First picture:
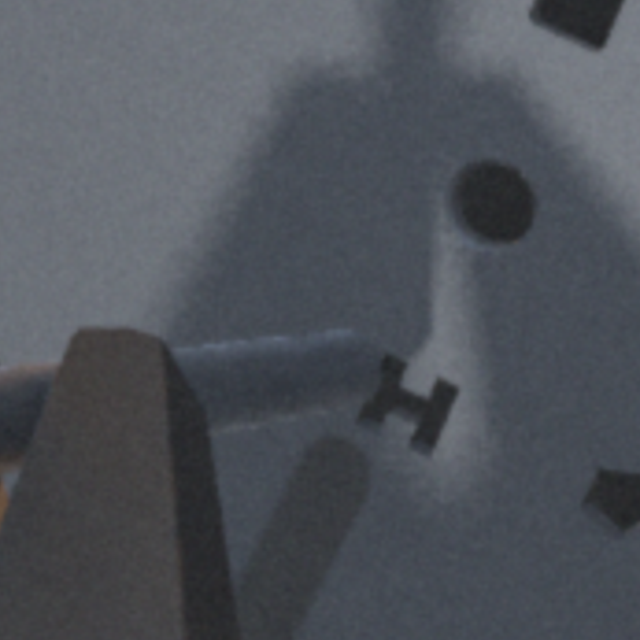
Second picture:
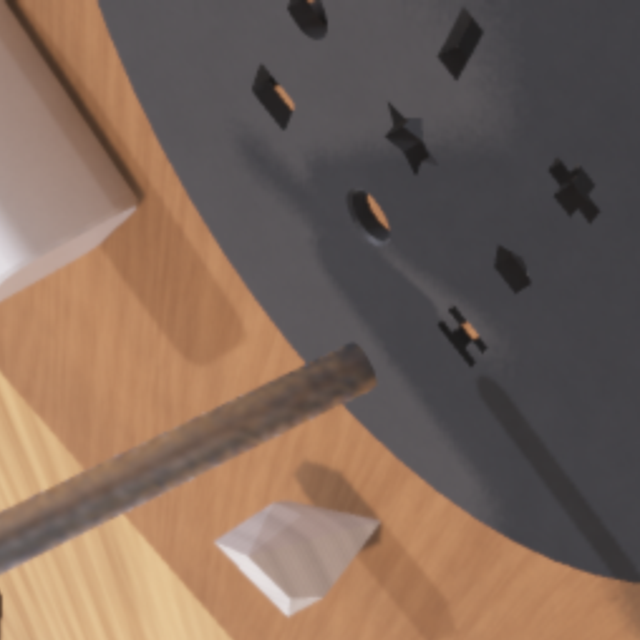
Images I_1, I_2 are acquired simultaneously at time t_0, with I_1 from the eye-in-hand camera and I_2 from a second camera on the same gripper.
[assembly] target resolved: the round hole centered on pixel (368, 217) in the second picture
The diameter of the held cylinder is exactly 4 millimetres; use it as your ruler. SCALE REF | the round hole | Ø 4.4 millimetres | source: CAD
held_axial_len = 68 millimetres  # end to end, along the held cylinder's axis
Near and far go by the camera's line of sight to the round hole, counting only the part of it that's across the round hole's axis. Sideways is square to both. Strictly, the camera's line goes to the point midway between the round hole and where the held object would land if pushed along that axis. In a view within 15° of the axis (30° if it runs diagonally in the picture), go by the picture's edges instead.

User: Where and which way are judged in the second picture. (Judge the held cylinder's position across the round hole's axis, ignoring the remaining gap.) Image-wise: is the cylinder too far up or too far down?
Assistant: Too far down
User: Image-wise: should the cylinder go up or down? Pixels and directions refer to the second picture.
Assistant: Up
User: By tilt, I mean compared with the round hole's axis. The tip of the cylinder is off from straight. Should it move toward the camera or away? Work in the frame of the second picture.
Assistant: away
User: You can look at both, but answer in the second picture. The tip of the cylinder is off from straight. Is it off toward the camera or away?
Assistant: toward
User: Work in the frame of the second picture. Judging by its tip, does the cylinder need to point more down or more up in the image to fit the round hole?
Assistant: up
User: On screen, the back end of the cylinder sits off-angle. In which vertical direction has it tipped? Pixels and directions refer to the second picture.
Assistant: Up
